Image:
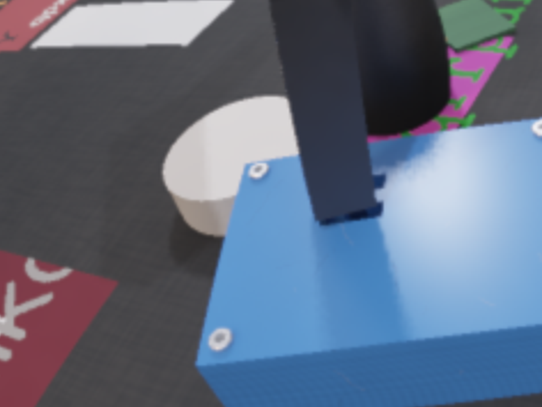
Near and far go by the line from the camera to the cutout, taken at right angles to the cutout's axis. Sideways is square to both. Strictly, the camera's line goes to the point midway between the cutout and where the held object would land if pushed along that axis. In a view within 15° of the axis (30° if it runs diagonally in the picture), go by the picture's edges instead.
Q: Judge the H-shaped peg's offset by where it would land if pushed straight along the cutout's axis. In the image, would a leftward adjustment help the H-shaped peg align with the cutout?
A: No
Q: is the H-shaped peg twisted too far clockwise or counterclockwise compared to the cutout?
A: counterclockwise
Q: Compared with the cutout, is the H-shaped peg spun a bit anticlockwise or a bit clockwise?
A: anticlockwise
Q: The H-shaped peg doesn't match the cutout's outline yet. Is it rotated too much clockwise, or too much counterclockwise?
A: It's rotated too much counterclockwise.
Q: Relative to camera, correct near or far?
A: Far
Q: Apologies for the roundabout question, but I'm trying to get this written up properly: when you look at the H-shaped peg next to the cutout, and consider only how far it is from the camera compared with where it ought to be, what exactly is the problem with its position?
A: It's too close to the camera
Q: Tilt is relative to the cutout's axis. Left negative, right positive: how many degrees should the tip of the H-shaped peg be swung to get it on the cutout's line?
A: 7°
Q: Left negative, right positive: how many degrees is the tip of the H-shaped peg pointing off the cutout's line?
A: -7°
